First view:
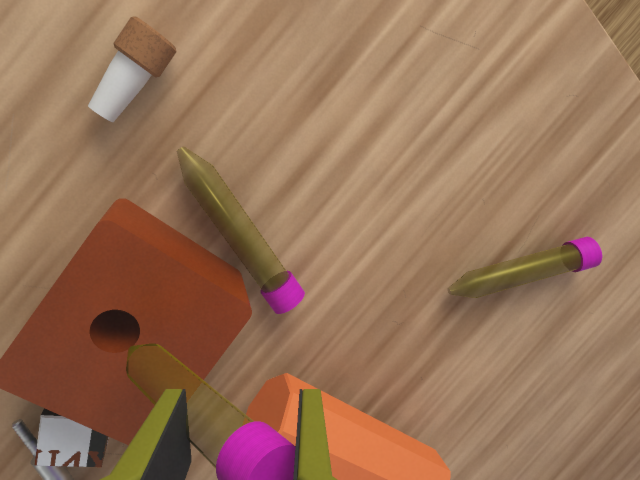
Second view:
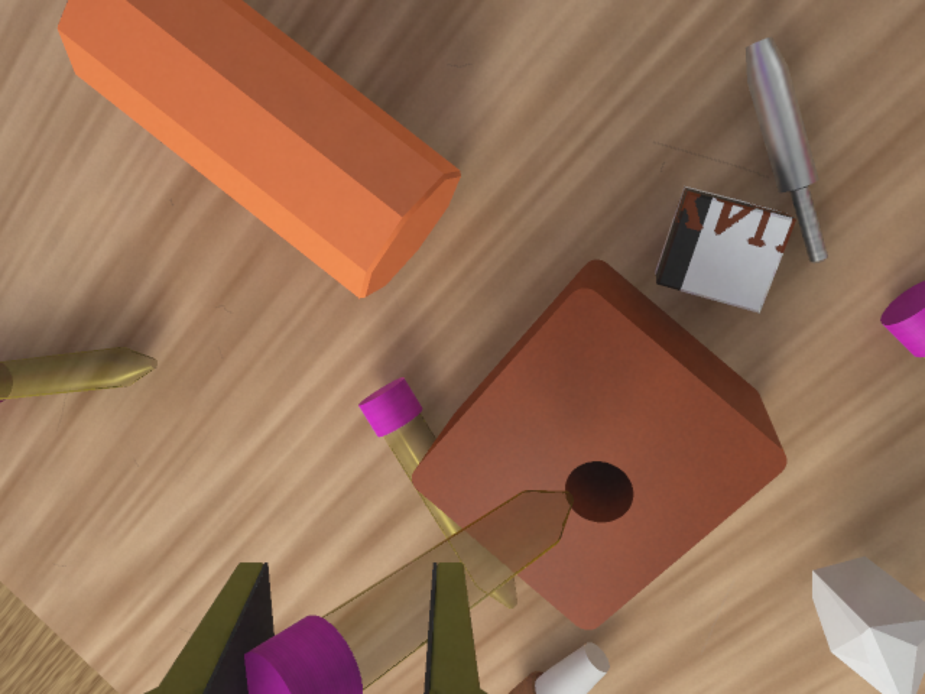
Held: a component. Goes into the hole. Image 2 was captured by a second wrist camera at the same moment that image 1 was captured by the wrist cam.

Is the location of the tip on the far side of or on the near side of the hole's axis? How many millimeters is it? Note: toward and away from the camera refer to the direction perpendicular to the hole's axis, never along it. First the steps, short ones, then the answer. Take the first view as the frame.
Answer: The first view: tip at (132, 350), hole at (115, 331)
The second view: tip at (567, 497), hole at (598, 492)
Let g be the gap along the axis, d the offset away from the first view's camera, and s the offset to the right in the first view
s ≈ 6.6 mm
In the first view it looks 4.3 mm out along the axis: 0.44 g + 0.9 d - 0.04 s = 4.3
In the second view it looks 2.3 mm out along the axis: 0.46 g - 0.85 d - 0.24 s = 2.3
Solving: g = 9.4 mm, d = 0.5 mm
Answer: far side, 0.5 mm

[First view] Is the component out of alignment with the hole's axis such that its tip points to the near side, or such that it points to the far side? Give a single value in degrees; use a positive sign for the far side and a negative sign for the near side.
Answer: 11

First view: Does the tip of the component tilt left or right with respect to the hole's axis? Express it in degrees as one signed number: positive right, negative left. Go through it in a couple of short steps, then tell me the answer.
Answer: Tip at (132, 350)
50 mm back along its center line: (215, 426)
If it were straight, that would be at (106, 462)
The difference has a component of 98.5 px right
At about 4.64 px/mm, that's 98.5 / 4.64 = 21.2 mm
Its rear end leans asin(21.2 / 50) = 25° that way, so its tip points left
Answer: -25

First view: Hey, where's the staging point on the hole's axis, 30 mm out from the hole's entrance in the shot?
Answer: (98, 381)

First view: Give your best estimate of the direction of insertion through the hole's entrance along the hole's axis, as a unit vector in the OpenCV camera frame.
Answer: [-0.24, -0.26, 0.93]

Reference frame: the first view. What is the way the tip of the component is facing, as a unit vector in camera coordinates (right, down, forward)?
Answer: [-0.66, -0.19, 0.73]

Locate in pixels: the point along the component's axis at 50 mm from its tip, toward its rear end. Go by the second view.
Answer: (394, 617)

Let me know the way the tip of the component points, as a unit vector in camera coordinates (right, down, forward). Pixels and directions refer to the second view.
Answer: [0.66, -0.23, 0.72]

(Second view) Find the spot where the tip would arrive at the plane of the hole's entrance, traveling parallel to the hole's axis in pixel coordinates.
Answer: (571, 478)

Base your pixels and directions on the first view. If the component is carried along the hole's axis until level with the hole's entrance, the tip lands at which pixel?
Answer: (136, 337)
